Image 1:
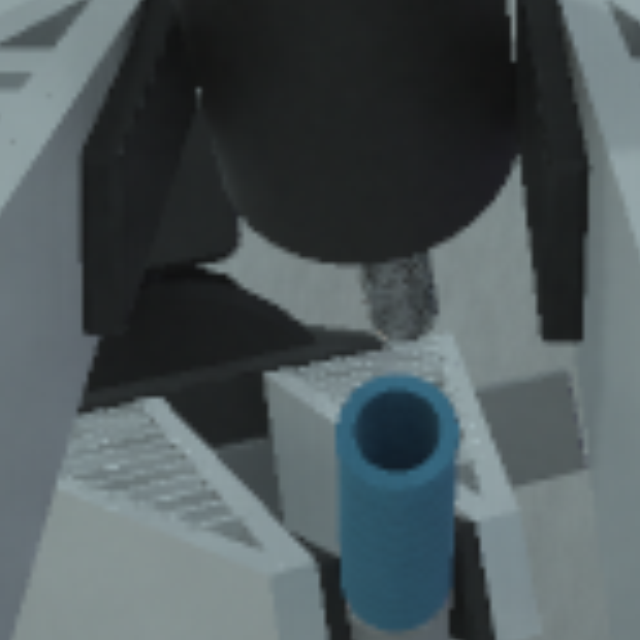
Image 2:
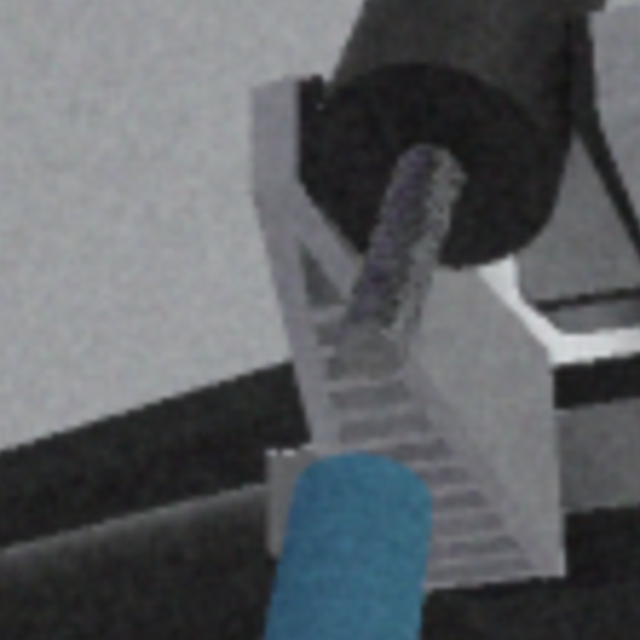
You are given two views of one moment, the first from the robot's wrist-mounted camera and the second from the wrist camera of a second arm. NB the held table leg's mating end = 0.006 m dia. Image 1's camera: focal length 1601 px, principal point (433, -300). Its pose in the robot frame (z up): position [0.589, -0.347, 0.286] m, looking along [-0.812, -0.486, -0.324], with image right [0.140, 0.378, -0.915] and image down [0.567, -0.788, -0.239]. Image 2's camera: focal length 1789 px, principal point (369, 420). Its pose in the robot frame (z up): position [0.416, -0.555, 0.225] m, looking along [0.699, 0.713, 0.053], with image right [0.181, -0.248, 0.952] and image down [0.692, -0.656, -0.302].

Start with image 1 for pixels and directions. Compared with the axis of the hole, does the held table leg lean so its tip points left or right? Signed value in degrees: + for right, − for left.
7

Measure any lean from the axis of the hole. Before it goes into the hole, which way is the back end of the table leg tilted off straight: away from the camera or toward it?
The back end is tilted 2° toward the camera.

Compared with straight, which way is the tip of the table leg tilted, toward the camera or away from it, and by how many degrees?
Away from the camera, 2°

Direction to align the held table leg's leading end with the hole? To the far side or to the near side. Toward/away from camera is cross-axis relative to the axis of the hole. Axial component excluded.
Near side

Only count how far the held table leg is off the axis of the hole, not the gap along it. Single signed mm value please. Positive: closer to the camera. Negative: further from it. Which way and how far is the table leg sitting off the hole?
-2.4
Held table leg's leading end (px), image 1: (403, 311)
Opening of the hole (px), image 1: (397, 430)
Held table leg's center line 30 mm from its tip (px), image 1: (357, 70)
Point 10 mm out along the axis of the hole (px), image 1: (398, 361)
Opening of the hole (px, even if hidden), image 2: (362, 501)
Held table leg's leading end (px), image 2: (368, 354)
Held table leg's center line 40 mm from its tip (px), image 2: (469, 59)
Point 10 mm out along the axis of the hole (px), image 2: (378, 404)
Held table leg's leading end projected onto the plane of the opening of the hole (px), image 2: (347, 480)
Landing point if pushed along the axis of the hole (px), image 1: (402, 403)

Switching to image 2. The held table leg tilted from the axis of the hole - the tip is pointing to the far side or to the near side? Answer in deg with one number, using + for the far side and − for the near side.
1
